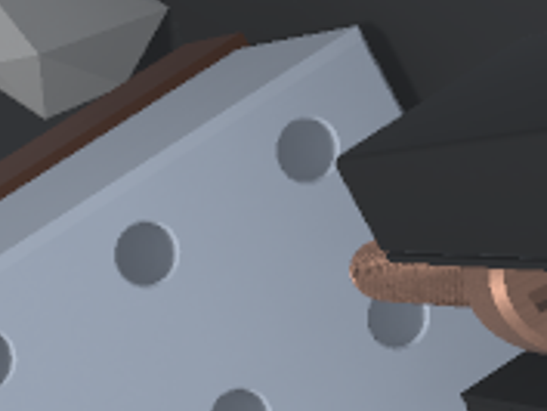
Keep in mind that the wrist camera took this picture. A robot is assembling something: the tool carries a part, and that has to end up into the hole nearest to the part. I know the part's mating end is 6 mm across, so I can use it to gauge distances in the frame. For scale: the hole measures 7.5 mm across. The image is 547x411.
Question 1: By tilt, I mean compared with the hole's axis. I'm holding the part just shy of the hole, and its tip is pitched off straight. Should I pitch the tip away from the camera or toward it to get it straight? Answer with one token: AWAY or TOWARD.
TOWARD
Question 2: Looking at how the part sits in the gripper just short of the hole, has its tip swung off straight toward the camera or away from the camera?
Its tip has swung 19° away from the camera.
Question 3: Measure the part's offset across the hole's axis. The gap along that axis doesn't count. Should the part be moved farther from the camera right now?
No
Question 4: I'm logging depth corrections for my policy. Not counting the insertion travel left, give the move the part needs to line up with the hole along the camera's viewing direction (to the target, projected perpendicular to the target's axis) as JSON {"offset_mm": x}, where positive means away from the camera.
{"offset_mm": -3}
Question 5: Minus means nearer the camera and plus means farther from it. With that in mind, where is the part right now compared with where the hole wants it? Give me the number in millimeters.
+3 mm
